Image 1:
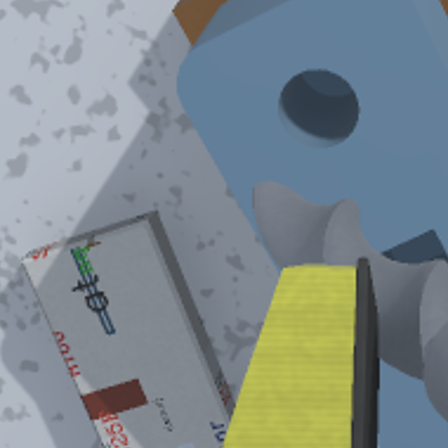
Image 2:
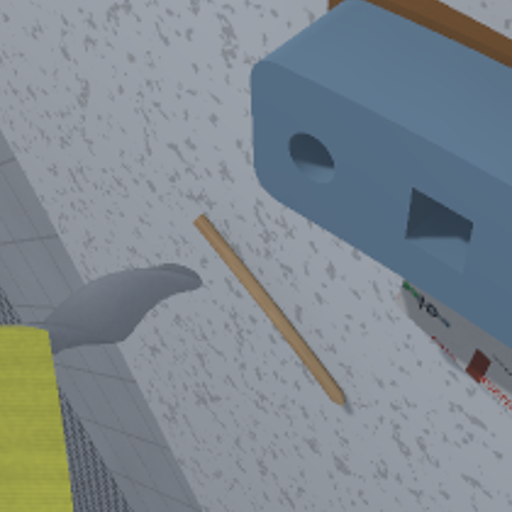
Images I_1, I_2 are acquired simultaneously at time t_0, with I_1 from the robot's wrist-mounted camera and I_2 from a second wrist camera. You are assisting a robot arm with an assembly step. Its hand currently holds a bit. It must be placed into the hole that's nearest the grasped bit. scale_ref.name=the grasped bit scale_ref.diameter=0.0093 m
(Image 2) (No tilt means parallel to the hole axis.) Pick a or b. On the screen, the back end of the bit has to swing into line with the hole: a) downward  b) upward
a
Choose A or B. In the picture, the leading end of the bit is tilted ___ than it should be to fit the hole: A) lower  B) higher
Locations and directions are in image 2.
A
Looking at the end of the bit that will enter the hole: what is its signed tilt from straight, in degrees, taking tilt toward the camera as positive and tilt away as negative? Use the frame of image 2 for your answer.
-21°
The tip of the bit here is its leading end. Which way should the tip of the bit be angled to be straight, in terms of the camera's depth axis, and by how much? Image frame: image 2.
Toward the camera, 21°
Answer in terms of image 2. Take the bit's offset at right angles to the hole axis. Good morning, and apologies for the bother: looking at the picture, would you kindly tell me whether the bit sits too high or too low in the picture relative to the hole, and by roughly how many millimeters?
Too low, by 1 mm
